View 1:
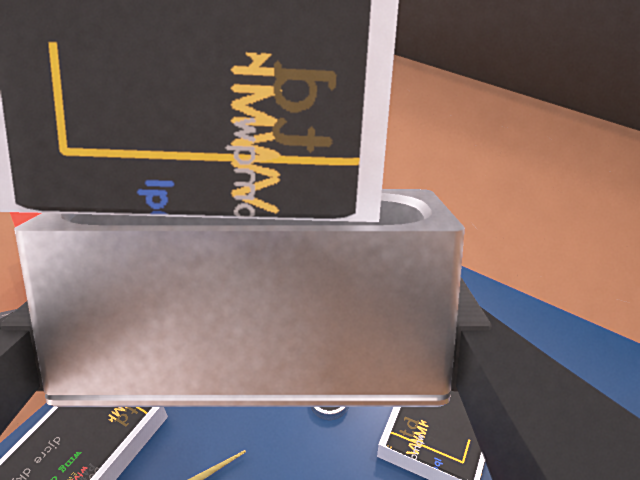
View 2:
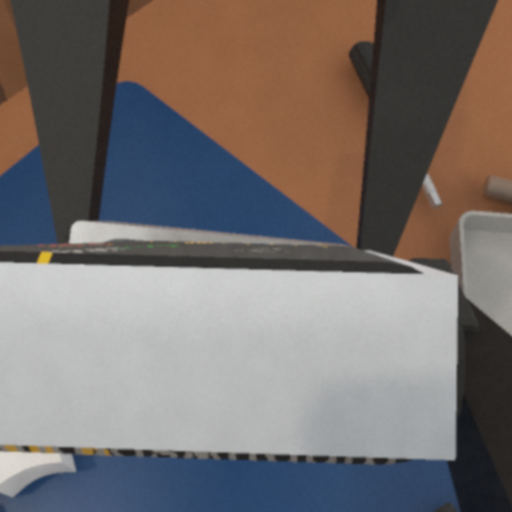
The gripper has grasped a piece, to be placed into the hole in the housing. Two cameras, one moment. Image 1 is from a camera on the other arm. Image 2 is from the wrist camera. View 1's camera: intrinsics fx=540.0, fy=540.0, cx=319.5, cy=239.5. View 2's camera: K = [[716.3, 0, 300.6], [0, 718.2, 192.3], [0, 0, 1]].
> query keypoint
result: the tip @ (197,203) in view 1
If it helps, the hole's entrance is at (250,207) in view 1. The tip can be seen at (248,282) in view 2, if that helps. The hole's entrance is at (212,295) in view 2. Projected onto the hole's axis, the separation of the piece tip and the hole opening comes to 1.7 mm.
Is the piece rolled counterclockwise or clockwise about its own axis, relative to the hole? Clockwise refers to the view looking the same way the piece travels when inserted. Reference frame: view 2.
Counterclockwise
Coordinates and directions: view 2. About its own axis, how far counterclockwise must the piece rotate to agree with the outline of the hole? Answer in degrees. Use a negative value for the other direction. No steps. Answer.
-4.2
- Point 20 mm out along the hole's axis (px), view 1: (245,86)
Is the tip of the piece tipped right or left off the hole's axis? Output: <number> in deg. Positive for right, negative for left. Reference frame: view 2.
2.8
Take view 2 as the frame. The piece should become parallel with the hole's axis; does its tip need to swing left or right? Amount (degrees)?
Left, 2.8°
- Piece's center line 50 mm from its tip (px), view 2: (219,303)
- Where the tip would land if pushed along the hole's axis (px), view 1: (198,213)
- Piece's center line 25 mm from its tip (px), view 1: (194,41)
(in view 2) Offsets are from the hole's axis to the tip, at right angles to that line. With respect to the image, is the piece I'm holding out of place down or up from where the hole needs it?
up
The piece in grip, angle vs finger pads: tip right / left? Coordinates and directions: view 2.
Right
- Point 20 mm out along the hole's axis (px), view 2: (203,305)
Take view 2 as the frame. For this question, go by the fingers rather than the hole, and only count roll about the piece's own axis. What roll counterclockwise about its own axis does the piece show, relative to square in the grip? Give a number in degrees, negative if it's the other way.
0.0
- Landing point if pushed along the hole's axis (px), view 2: (249,281)
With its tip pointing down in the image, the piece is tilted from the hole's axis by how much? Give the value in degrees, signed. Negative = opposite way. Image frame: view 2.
0.9
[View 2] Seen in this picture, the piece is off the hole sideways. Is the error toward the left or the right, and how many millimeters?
Toward the right, 8.4 mm
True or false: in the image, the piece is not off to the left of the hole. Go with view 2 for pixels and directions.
True
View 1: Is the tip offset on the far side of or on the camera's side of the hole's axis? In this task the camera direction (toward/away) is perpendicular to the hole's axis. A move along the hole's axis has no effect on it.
Camera's side
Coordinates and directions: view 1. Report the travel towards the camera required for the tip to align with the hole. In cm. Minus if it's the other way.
-0.25
